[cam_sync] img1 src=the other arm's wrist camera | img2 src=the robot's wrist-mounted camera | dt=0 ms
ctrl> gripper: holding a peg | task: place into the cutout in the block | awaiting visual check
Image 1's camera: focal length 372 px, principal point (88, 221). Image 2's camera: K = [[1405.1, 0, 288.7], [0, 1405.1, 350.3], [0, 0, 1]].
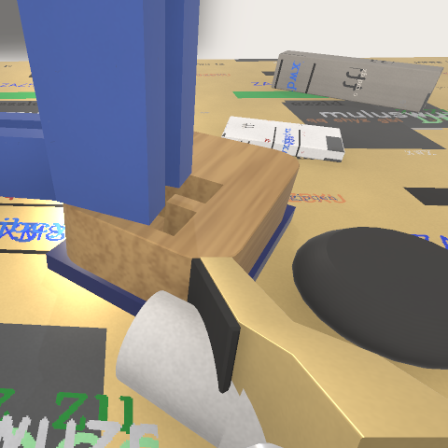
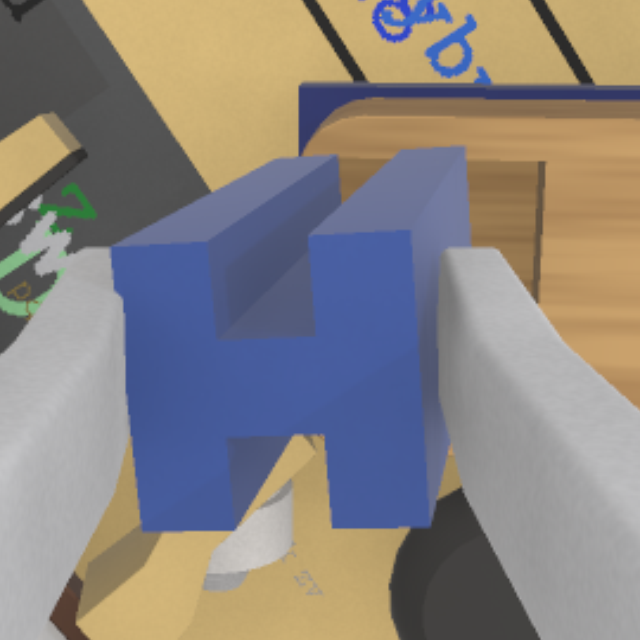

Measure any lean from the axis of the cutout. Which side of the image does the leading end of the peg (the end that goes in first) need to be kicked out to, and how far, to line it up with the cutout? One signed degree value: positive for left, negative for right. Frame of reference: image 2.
3°
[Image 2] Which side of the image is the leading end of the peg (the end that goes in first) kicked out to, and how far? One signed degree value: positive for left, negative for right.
-3°
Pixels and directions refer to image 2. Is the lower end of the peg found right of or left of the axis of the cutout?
Left
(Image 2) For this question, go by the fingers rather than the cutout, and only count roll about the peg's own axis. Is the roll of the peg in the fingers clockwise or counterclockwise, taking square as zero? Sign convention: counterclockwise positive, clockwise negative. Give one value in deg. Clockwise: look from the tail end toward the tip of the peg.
5
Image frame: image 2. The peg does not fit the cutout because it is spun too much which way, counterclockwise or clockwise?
counterclockwise
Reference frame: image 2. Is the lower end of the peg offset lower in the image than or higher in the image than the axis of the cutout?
Higher
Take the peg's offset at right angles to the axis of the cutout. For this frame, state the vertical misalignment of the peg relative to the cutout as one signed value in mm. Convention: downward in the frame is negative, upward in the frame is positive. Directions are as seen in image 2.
+3 mm
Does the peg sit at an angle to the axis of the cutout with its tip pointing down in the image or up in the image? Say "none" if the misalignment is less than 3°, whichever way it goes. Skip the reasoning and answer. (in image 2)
Down
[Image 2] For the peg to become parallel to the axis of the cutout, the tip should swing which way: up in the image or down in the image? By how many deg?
Up, 4°
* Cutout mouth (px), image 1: (150, 190)
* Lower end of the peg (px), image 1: (125, 186)
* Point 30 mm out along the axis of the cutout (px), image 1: (159, 85)
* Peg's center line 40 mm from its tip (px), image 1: (114, 26)
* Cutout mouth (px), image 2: (433, 264)
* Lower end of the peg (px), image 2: (376, 246)
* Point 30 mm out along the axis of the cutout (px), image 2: (428, 320)
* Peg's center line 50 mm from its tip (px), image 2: (322, 318)
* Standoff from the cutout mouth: 4 mm
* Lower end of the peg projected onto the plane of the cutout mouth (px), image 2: (377, 240)
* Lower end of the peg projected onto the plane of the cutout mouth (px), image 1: (125, 199)
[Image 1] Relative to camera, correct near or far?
Far
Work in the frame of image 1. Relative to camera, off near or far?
Near
